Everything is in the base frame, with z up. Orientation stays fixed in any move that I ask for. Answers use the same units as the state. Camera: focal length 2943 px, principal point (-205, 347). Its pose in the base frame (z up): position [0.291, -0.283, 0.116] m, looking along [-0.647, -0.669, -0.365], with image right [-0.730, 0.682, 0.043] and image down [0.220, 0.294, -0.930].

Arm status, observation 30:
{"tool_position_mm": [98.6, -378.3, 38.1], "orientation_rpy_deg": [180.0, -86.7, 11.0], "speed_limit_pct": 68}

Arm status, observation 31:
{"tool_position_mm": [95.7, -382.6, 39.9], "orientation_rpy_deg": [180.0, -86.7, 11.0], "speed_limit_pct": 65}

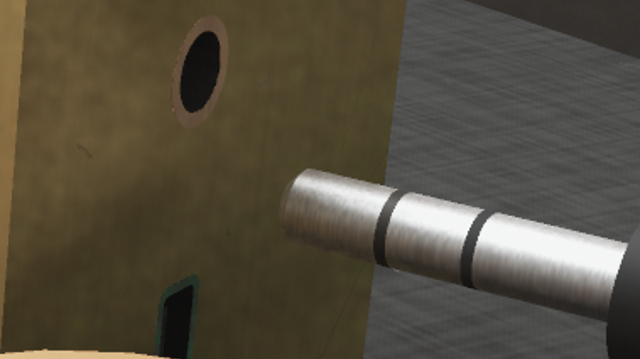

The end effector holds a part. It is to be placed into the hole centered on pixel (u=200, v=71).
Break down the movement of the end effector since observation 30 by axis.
[-2.9, -4.3, 1.8]

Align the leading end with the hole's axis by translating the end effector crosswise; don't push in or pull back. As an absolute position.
[101.3, -381.5, 51.1]
